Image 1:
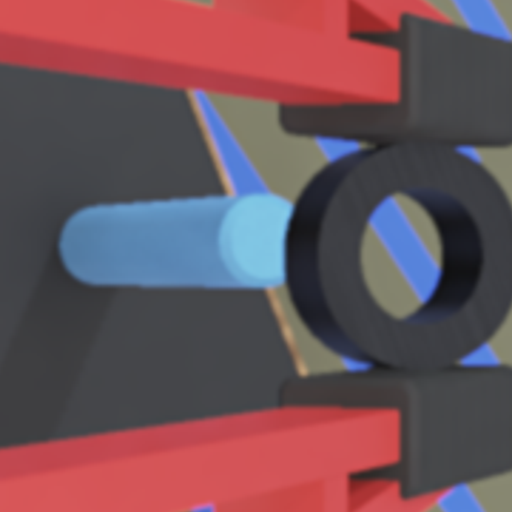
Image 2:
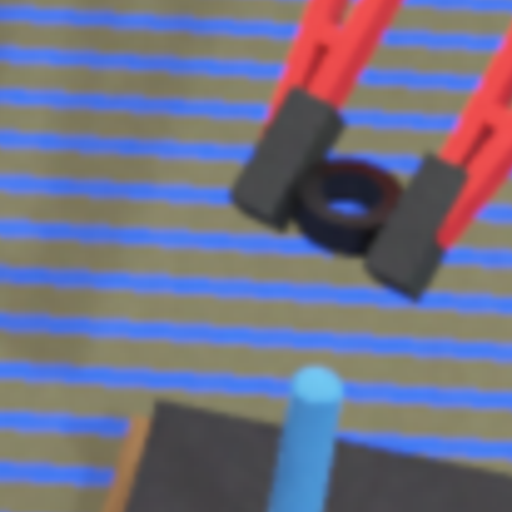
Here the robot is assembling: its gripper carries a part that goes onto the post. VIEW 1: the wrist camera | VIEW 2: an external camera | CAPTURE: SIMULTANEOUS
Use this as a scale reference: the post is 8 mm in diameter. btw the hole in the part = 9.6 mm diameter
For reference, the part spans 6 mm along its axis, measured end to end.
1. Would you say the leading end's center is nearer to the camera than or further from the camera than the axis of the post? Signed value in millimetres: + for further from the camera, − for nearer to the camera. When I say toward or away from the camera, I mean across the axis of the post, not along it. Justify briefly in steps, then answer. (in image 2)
Image 2: leading end at (346, 224), post at (318, 382)
Image 1: leading end at (382, 256), post at (266, 240)
Let g be the gap along the axis, d the offset away from image 2's camera, and s the offset to the right in image 2
s ≈ 0.1 mm
In image 2 it looks 24.0 mm out along the axis: 0.75 g + 0.67 d = 24.0
In image 1 it looks 8.3 mm out along the axis: 0.39 g - 0.84 d - 0.38 s = 8.3
Solving: g = 28.9 mm, d = 3.5 mm
So: +3.5
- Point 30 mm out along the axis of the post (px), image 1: (428, 236)
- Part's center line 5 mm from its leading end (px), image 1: (413, 255)
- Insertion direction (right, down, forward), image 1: [-0.49, 0.00, 0.87]
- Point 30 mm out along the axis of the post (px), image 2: (343, 234)
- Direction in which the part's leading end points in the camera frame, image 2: [-0.06, 0.77, 0.64]
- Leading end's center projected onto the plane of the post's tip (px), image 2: (321, 367)
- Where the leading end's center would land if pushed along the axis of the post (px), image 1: (231, 257)
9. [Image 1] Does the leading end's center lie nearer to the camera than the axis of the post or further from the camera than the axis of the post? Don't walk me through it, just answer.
Nearer
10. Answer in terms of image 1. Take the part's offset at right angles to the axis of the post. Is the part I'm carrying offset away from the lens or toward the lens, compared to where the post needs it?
It's offset toward the lens.
